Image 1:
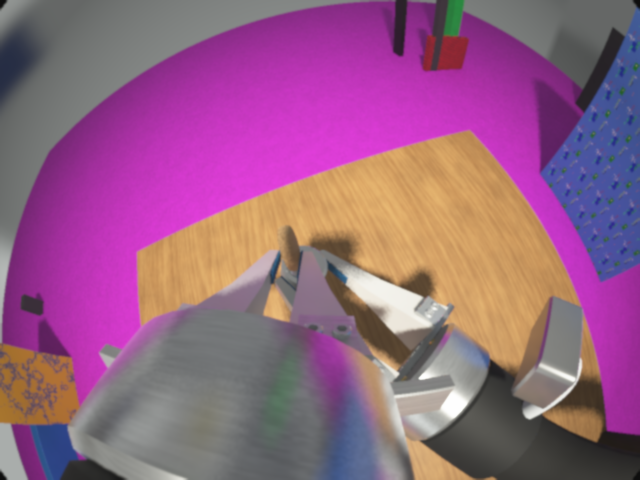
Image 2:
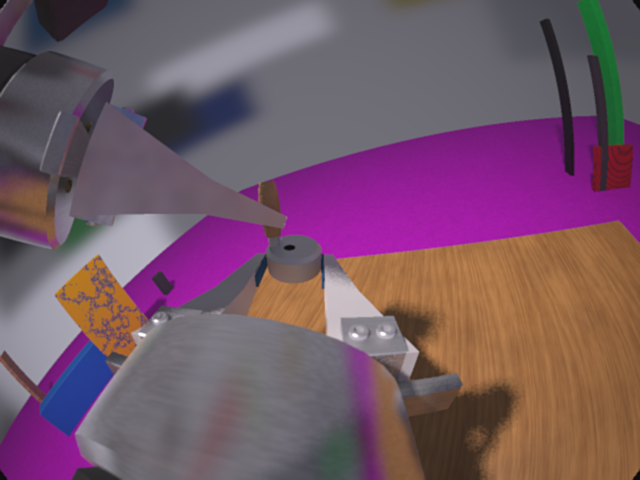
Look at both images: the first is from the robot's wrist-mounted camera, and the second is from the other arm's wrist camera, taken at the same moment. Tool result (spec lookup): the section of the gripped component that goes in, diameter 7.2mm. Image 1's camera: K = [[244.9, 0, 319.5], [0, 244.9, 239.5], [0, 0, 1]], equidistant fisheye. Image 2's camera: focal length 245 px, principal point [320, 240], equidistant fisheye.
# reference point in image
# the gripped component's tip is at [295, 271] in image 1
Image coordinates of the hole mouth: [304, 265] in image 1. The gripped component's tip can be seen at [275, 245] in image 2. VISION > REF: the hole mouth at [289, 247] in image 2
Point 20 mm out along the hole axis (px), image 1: [308, 250]
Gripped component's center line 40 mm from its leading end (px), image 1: [284, 230]
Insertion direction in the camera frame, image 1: [-0.19, 0.61, 0.77]
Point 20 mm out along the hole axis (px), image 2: [288, 218]
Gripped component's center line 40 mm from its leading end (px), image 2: [266, 182]
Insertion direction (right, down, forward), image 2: [-0.01, 0.88, 0.48]
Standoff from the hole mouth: 1 mm
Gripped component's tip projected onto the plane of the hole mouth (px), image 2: [275, 247]
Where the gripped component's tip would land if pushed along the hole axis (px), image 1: [295, 272]
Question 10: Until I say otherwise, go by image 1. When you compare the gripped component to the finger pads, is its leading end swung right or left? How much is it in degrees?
Right, 8°
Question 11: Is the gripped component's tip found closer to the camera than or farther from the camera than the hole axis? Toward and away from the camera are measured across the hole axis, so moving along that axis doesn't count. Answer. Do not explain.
Closer
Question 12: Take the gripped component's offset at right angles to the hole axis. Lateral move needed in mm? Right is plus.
5 mm
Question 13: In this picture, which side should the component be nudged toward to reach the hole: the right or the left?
It should be nudged toward the right.
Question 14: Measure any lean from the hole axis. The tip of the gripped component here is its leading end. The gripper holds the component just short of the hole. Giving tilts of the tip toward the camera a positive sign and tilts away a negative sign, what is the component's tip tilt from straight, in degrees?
+5°
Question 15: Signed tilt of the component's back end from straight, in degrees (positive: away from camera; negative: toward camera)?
+5°
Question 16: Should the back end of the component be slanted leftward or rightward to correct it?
It should be slanted rightward.
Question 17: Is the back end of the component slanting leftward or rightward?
It slants leftward.
